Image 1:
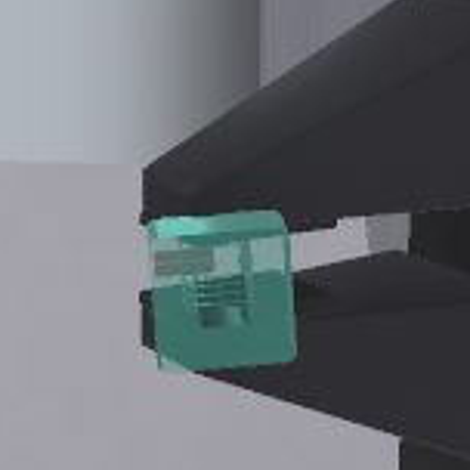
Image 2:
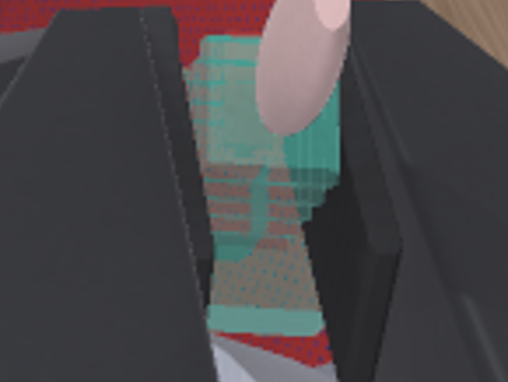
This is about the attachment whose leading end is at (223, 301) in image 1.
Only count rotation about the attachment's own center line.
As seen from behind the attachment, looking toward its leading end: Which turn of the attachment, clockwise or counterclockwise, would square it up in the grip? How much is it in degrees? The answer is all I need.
5 deg counterclockwise

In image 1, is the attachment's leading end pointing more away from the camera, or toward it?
Toward
